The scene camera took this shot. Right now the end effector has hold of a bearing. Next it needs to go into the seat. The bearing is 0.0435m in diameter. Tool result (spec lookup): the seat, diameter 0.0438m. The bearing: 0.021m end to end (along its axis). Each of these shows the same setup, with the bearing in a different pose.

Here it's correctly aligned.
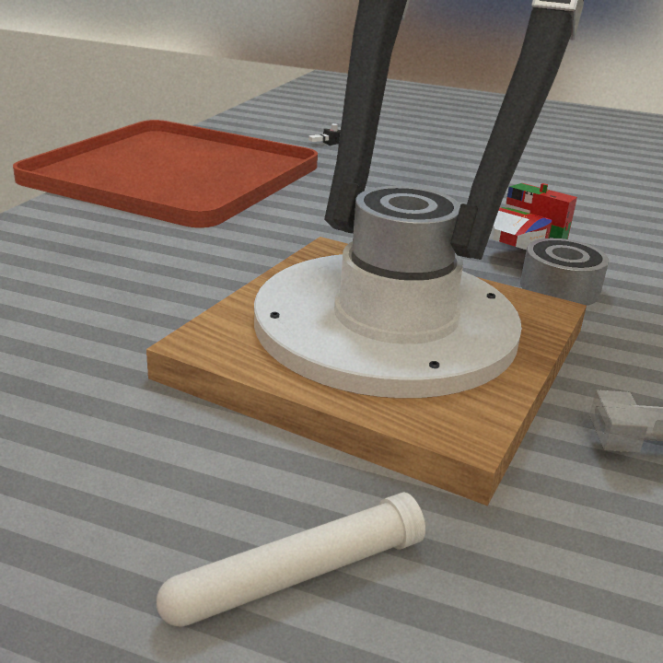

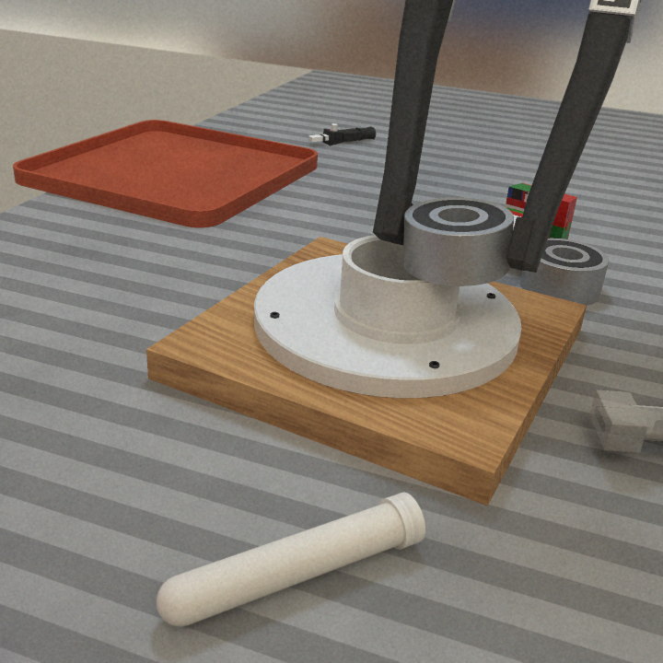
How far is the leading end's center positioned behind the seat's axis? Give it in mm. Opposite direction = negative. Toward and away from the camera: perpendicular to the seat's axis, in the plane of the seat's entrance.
-5.0
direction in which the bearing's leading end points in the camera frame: [0.03, 0.88, 0.48]

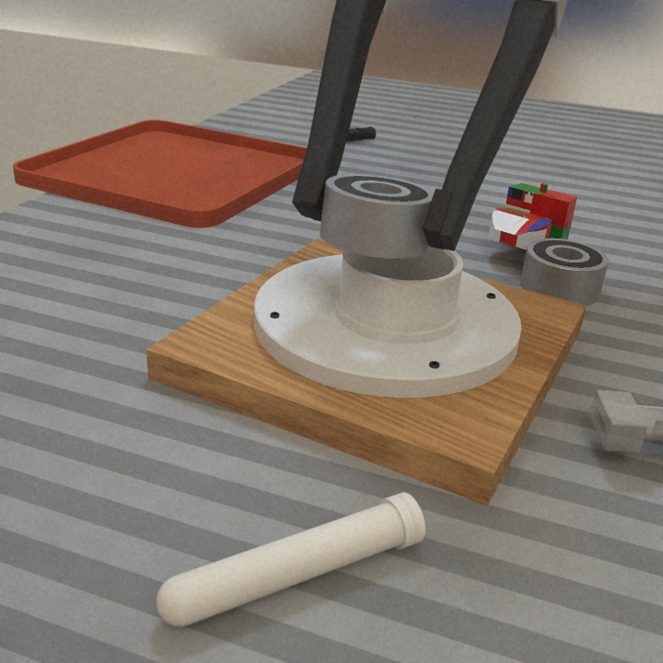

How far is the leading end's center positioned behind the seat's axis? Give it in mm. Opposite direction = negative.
-13.9
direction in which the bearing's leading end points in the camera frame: [-0.12, 0.91, 0.41]

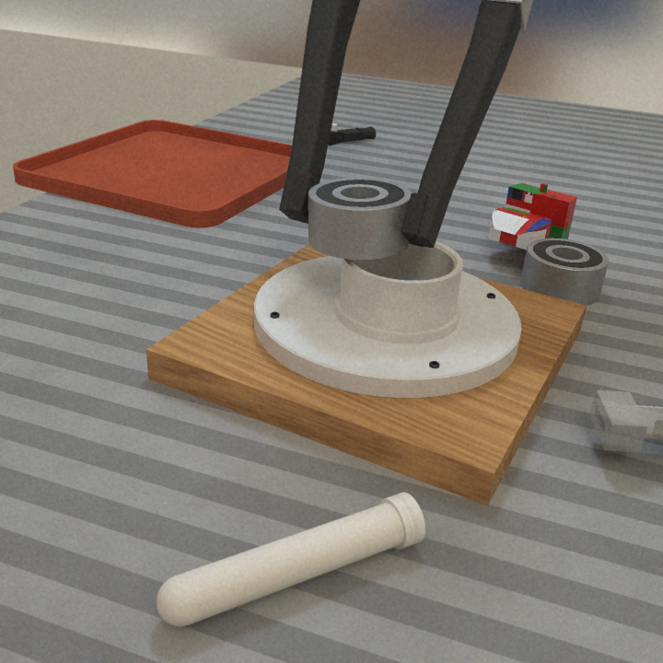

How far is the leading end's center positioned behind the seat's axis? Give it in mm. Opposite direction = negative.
+6.1
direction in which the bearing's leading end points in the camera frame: [0.00, 0.89, 0.46]

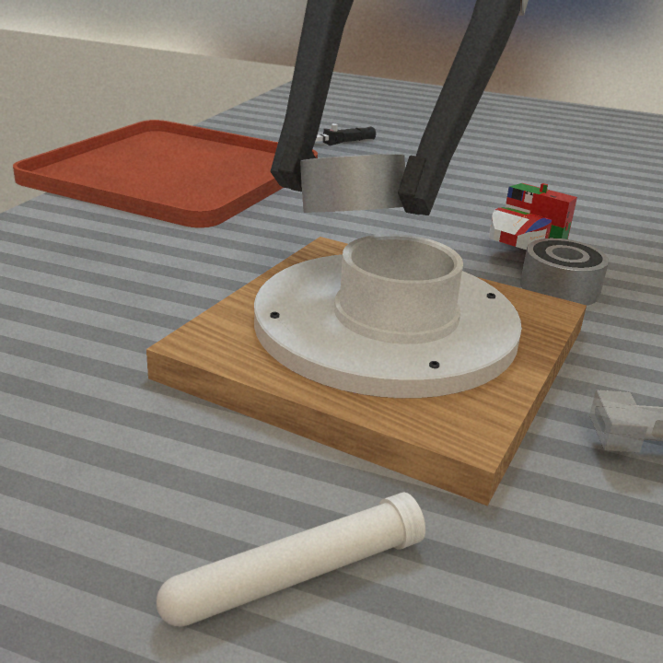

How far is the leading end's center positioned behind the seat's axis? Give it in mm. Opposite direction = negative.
+6.1
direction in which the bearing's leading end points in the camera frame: [0.06, 0.98, 0.17]

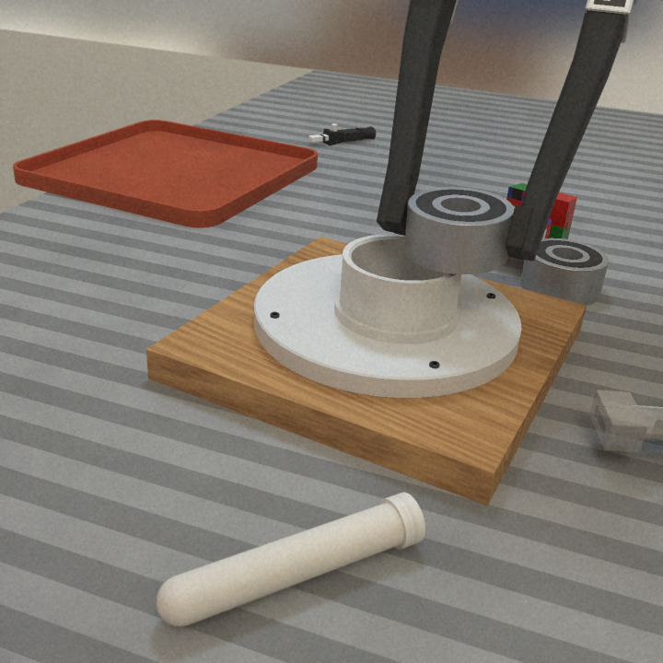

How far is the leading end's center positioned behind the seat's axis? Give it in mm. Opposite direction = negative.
+5.1
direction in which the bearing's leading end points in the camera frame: [-0.02, 0.87, 0.50]

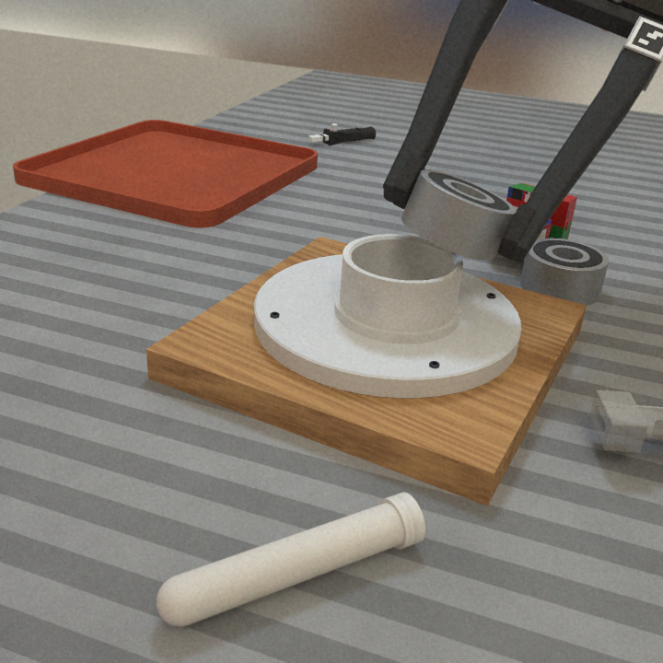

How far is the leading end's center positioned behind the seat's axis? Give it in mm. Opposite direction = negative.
+11.4
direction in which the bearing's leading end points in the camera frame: [-0.35, 0.85, 0.40]
